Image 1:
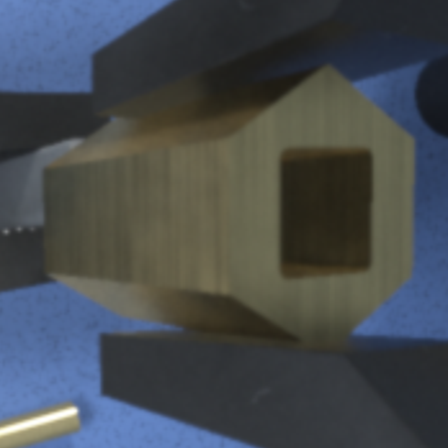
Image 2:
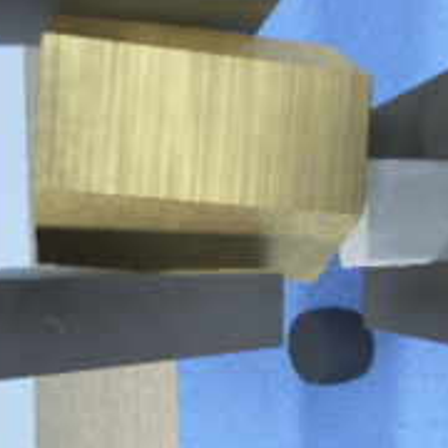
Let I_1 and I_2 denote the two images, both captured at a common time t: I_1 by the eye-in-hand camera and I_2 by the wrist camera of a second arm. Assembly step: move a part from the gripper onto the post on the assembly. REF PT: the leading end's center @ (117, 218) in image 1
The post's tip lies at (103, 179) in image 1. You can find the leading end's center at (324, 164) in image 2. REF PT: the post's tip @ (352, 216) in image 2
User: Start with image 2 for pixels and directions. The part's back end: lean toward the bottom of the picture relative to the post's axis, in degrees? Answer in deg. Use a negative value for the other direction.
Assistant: -5.6

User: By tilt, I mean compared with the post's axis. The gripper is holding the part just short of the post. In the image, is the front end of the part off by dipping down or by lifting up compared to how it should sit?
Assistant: down

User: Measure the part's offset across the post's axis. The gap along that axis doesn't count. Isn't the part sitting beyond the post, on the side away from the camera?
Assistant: No

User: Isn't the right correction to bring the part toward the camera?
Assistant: No

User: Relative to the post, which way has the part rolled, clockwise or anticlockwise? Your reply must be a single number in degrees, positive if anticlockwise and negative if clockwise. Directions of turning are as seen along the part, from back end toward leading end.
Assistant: -1.5

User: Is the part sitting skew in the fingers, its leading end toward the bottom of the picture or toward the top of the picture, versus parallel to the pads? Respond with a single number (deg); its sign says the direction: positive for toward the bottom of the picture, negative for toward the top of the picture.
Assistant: 5.3

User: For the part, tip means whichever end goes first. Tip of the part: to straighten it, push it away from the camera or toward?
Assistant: Toward

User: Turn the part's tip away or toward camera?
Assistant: toward
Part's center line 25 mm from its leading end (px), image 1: (317, 212)
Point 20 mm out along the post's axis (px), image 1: (259, 145)
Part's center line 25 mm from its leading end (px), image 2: (55, 137)
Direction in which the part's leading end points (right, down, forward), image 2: [0.98, 0.07, 0.17]
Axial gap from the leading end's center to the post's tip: 3 mm
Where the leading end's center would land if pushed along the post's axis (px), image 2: (354, 164)
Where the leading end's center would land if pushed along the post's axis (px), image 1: (99, 220)

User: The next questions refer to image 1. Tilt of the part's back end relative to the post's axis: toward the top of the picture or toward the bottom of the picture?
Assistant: Down

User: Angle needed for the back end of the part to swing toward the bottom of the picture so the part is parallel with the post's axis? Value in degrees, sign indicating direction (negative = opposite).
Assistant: -3.7
